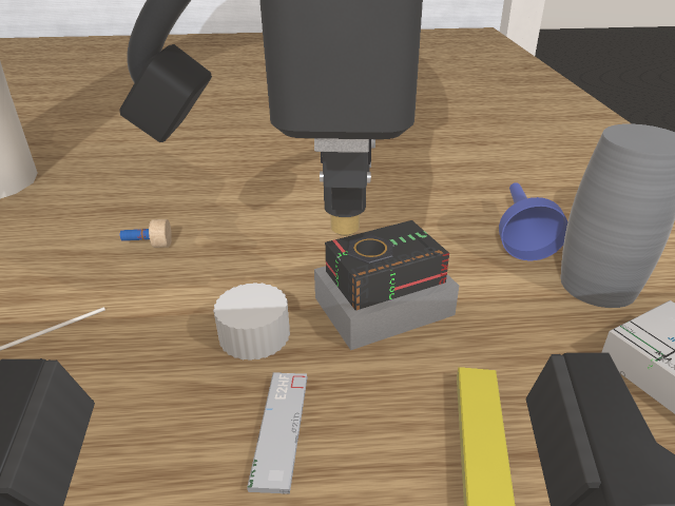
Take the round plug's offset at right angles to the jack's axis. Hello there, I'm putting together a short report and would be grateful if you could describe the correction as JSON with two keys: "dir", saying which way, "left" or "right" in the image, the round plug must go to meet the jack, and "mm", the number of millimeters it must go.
{"dir": "right", "mm": 13.4}
